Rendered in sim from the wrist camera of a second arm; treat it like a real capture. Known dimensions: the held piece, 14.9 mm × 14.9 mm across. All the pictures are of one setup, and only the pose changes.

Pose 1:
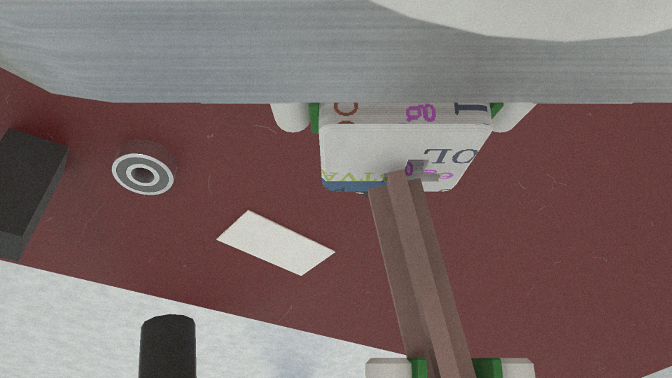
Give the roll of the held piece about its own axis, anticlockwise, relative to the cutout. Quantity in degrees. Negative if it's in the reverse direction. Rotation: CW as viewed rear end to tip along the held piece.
4
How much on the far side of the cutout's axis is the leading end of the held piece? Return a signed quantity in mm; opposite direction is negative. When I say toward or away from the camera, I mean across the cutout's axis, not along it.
-1.0

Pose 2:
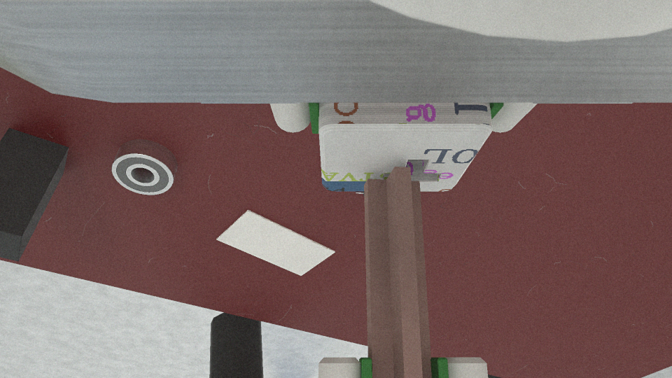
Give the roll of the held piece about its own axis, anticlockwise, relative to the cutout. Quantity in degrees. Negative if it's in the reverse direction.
-7
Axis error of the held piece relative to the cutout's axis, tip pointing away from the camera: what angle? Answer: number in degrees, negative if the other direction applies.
0
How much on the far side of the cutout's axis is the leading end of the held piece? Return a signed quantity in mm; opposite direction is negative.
-0.9

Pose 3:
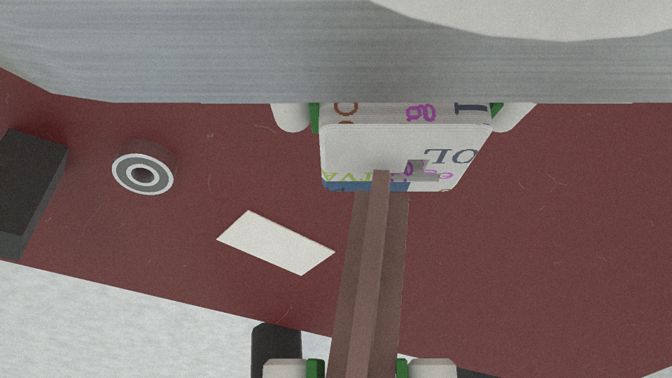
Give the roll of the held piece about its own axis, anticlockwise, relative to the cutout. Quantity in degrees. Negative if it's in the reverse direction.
7
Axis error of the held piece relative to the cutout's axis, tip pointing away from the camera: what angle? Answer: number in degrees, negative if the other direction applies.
18
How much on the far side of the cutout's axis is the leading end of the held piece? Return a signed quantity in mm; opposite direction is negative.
-1.3

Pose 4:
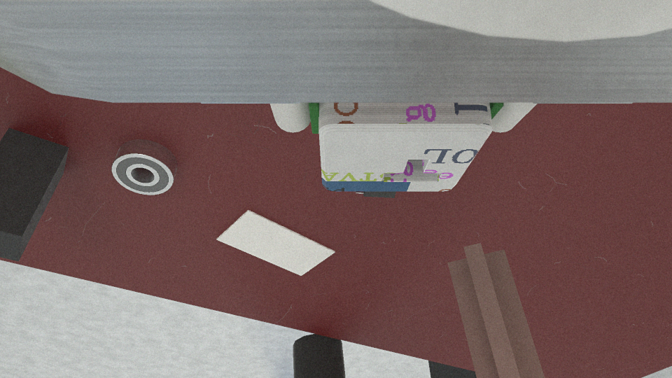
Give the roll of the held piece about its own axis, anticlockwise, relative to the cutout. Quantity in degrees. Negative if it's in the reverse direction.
19
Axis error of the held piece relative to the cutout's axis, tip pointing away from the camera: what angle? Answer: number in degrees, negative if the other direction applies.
6

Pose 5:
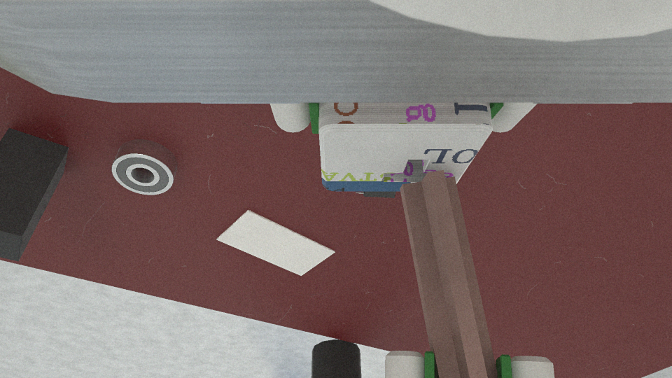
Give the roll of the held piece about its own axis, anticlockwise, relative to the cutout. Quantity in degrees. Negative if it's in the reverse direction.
0
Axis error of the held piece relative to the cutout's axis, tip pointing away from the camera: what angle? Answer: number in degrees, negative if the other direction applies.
-8
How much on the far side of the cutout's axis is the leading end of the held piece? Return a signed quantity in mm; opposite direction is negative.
0.9

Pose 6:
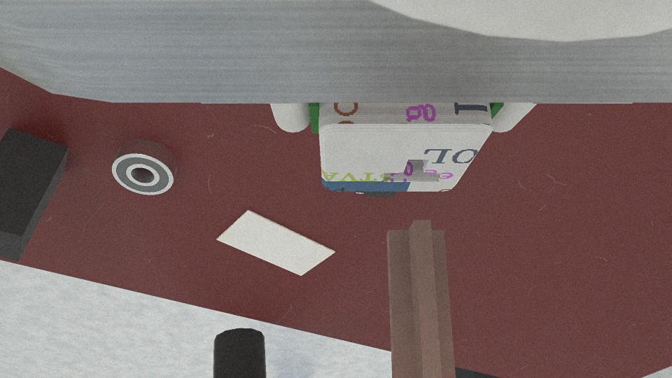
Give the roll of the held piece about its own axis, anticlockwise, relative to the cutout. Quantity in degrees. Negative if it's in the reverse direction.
0
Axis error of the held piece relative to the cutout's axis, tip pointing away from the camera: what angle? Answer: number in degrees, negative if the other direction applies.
0
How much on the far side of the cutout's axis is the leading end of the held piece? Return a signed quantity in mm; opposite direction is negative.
0.0
